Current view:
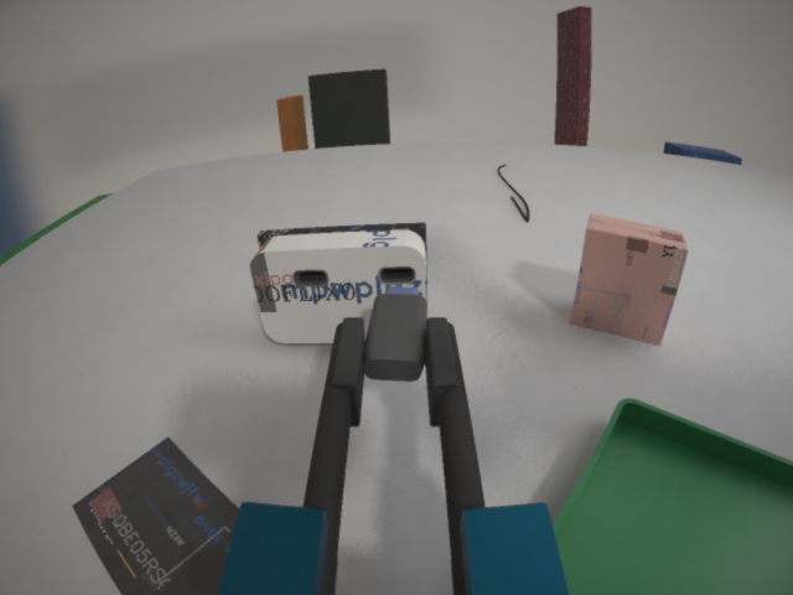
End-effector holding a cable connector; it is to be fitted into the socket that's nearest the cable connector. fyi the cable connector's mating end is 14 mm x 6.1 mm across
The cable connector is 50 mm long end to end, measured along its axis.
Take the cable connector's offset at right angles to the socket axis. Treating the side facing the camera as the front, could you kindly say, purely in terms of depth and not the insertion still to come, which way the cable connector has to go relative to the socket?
Toward the front
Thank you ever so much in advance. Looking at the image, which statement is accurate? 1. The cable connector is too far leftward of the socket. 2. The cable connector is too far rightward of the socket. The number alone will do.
2
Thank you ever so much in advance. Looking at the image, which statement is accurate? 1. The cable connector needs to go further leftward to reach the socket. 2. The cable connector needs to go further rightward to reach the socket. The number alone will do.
1
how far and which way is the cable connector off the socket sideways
2.6 mm right
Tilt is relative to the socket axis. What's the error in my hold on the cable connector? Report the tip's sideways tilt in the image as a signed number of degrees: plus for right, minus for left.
2°
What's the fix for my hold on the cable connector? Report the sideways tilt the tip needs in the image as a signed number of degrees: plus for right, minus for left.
-2°
